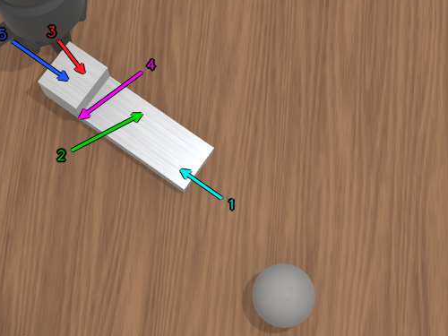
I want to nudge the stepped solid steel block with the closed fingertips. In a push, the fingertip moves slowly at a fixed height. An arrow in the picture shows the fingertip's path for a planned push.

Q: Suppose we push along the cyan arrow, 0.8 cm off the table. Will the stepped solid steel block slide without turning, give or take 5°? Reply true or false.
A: true
